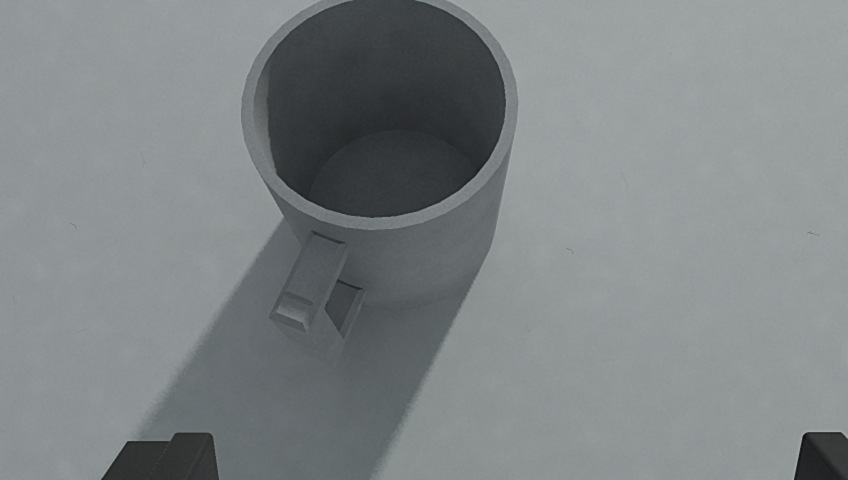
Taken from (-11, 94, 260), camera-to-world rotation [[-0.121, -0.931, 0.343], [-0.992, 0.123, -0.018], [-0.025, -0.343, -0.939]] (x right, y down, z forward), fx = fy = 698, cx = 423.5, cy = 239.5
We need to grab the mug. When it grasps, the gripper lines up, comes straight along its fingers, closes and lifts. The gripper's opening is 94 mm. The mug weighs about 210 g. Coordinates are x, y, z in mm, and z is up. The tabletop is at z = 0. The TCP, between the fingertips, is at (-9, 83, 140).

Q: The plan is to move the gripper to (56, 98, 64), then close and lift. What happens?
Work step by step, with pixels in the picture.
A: Open fingertips: (242, 259) and (558, 257)
Their height above the table: 64 mm
Way in: clear.
The fingers overlap it by 18 mm from their tips.
Width at the pads: 36 mm
Once gripped, the pads press on it head-on.
Weight: about 210 g
Center of mass: (384, 189)
The pads can hold that.
Answer: It's held firmly, and lifts cleanly.
